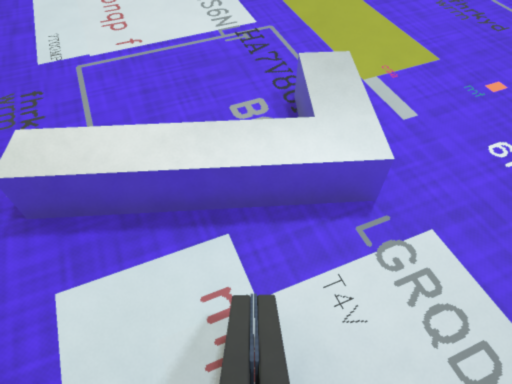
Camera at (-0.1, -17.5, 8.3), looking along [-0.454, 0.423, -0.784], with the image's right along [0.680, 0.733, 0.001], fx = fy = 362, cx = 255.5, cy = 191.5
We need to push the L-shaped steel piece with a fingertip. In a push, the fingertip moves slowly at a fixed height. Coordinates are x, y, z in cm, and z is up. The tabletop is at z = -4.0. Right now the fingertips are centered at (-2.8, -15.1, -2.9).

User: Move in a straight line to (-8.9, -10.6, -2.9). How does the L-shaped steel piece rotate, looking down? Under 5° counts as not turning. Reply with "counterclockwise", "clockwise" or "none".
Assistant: none
